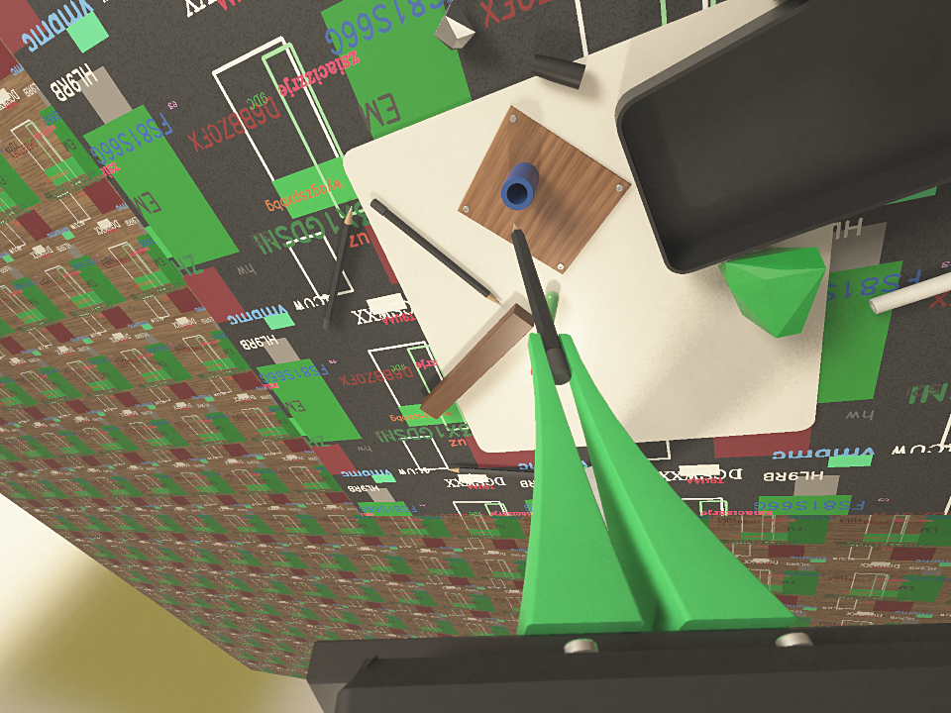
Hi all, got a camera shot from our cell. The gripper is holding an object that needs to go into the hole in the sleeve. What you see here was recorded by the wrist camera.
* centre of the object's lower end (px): [514, 224]
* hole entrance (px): [517, 194]
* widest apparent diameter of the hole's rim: 21 px
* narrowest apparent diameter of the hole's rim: 21 px
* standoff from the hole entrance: 42.4 mm

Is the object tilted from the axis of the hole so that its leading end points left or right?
left

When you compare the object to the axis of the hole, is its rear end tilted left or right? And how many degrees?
right, 14°
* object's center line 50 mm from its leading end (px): [526, 265]
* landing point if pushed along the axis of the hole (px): [524, 199]
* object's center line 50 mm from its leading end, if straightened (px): [498, 263]
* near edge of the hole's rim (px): [521, 184]

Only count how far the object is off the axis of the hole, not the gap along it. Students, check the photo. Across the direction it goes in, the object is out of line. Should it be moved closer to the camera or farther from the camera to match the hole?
Closer
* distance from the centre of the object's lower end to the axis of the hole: 5.7 mm
